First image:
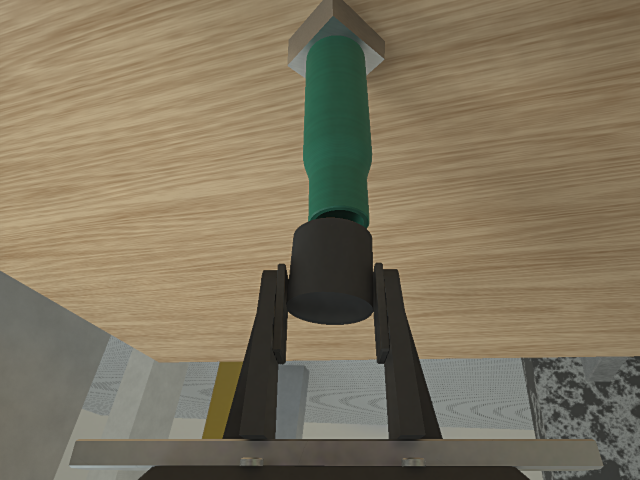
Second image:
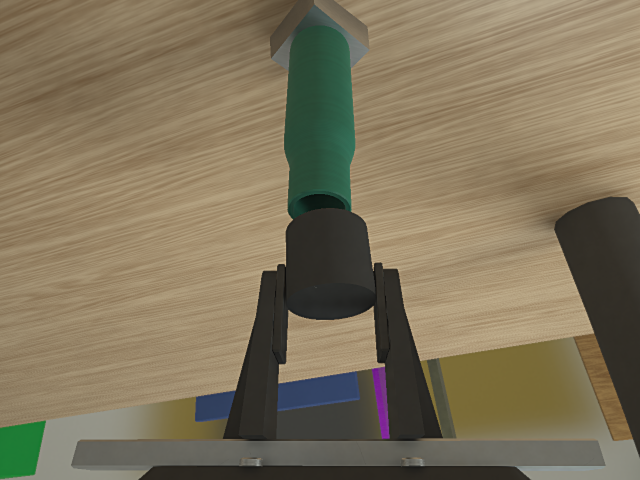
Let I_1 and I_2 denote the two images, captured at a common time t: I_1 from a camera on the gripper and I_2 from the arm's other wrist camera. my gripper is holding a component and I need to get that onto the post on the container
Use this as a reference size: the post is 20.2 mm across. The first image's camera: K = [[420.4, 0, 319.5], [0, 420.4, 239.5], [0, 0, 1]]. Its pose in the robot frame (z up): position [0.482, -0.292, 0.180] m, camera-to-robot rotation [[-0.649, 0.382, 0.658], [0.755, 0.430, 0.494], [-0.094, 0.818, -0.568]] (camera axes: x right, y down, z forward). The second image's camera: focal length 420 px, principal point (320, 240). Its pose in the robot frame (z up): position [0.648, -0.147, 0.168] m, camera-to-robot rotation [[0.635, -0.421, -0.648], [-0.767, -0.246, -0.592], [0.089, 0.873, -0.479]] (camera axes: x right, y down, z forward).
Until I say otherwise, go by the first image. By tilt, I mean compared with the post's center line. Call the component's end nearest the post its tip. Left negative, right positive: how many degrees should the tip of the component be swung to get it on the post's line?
-3°
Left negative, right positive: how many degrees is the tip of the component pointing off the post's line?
3°
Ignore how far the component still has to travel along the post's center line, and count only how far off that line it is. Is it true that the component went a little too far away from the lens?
No
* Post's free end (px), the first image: (338, 224)
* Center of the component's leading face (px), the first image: (332, 239)
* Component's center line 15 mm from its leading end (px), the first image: (330, 282)
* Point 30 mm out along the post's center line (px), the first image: (340, 311)
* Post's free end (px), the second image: (319, 210)
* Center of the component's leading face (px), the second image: (326, 231)
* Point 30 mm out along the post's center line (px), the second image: (319, 298)
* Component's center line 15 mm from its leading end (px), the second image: (329, 275)
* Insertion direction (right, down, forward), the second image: [0.00, -0.84, 0.55]
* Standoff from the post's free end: 6.8 mm
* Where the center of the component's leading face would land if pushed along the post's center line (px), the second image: (326, 214)
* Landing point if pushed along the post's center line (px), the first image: (332, 221)
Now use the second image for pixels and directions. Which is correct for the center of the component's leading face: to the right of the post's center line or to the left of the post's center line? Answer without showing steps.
Right
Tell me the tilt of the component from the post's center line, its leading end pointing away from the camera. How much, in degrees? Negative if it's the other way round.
-1
